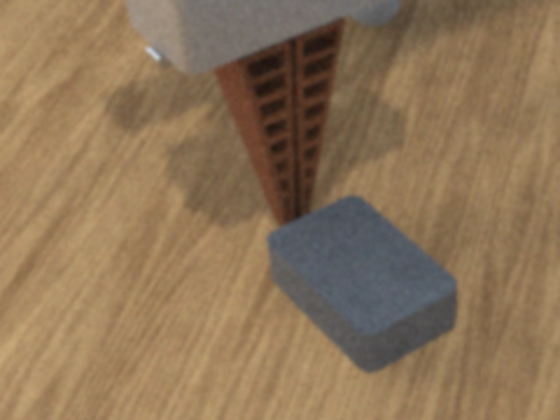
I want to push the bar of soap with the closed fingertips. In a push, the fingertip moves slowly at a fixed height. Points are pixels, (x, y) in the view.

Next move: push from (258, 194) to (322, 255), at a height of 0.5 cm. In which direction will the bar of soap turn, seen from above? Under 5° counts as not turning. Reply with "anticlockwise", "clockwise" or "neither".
neither
